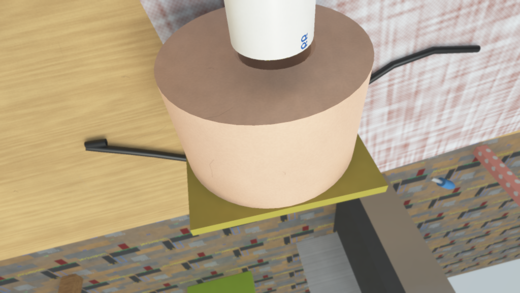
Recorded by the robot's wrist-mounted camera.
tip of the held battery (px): (271, 37)
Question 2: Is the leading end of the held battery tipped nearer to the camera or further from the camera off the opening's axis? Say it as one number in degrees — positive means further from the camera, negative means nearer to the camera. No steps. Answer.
0
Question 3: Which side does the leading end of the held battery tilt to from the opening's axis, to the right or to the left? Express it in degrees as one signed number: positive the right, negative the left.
0
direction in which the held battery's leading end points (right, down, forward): [0.08, 0.66, 0.75]
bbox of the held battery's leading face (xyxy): [230, 16, 313, 61]
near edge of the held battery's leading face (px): (273, 61)
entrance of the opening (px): (273, 45)
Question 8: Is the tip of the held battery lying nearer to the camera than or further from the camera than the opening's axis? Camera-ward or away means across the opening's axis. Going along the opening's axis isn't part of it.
nearer
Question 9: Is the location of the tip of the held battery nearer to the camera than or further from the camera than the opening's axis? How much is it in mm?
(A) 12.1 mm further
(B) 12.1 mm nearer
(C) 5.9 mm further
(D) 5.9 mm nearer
B
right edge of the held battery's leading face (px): (313, 34)
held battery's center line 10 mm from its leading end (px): (270, 5)
